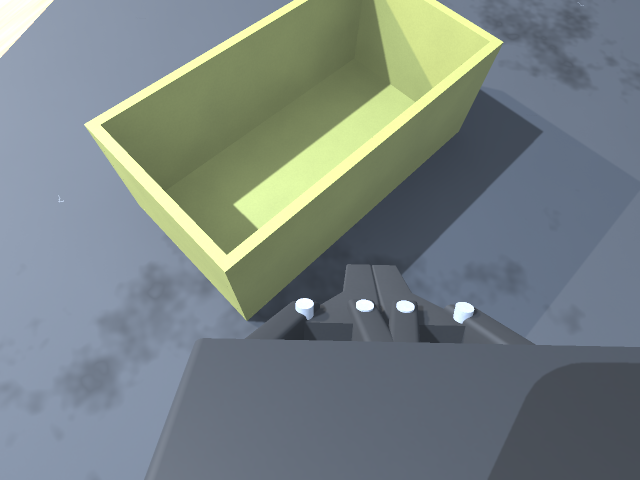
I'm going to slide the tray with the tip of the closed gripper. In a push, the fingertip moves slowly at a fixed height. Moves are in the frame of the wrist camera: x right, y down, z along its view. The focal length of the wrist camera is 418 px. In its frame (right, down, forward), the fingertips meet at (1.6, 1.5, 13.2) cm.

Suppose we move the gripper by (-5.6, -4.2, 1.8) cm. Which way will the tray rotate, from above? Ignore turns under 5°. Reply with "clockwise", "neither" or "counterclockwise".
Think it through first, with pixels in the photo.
The push goes from (369, 286) to (208, 164).
In the photo, it goes mostly left.
The center of mass is at (310, 137). Projected to the push's height, it's at (311, 92).
The push's line passes below the center of mass.
Pushing left, below the center of mass, turns it clockwise.
Answer: clockwise

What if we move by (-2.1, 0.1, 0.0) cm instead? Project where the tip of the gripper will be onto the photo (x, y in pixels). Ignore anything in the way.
(302, 291)

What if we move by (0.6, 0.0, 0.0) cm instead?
(389, 286)

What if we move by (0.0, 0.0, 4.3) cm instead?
(357, 275)

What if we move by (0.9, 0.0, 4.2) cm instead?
(379, 275)

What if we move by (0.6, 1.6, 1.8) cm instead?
(379, 326)

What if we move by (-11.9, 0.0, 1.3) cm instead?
(22, 282)

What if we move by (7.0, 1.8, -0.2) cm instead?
(595, 345)
